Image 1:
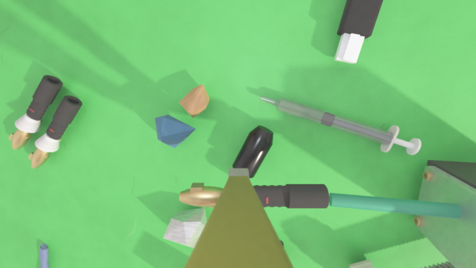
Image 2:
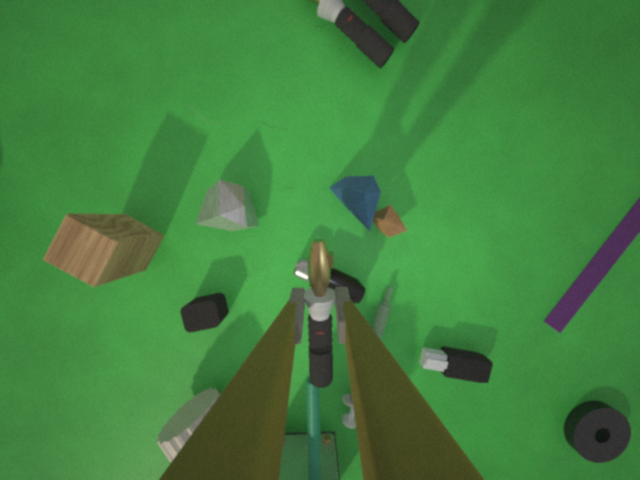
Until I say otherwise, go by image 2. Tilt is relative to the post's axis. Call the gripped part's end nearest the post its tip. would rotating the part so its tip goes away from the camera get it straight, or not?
no
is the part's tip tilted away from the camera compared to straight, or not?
yes
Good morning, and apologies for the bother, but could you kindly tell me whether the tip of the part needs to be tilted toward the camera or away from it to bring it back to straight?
Toward
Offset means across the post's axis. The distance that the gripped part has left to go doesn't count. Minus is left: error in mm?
4.5 mm
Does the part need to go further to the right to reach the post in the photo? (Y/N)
N
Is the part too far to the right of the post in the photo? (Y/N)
Y
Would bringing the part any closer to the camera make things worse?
Yes
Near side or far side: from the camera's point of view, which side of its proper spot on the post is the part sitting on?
Near side
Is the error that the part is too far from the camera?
No
